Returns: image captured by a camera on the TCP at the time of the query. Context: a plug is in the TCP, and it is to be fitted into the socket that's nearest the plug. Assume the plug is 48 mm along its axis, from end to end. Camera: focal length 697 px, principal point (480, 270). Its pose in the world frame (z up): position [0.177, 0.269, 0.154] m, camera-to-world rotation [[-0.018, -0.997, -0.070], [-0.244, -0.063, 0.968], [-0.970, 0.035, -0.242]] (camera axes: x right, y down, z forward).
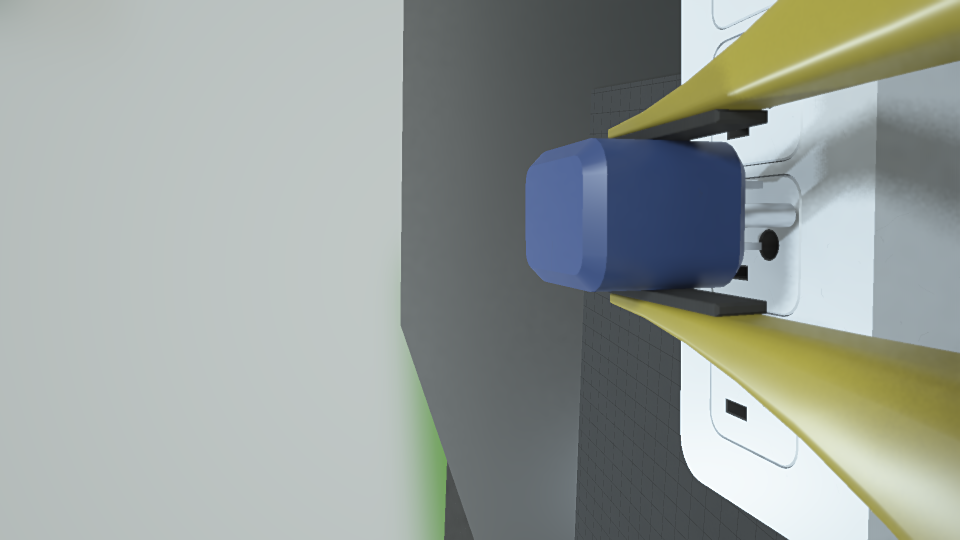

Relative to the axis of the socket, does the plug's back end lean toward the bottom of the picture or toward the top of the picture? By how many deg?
Up, 1°

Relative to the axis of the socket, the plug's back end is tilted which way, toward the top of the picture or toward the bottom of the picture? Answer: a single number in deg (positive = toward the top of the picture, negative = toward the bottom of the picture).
1

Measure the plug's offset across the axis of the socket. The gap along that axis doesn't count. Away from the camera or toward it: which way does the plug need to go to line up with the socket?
away

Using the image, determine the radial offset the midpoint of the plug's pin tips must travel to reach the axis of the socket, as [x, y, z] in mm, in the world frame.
[-6.2, 8.0, 0.0]

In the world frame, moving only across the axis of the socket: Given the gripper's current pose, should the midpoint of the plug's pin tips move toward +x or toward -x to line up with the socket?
-x

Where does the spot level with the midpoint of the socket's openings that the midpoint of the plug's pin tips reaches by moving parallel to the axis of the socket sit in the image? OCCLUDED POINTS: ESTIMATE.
(775, 215)

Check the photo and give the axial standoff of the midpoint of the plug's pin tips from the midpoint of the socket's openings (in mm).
1.3 mm

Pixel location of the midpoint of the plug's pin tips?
(770, 215)

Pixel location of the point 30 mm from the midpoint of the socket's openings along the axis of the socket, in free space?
(624, 248)

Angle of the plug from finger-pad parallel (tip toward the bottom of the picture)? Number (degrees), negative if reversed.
1

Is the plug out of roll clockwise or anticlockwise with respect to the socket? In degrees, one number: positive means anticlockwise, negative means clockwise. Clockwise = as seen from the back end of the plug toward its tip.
0

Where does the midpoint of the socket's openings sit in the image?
(751, 244)

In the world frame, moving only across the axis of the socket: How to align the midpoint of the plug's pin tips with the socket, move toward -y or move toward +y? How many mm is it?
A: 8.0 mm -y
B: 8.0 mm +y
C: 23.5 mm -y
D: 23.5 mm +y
B

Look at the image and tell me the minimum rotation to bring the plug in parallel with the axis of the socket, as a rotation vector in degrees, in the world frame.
[-1, -1, 0]

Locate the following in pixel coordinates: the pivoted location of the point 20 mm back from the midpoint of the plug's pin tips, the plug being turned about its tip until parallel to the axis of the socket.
(682, 217)

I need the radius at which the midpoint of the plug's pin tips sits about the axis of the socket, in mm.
10.1 mm
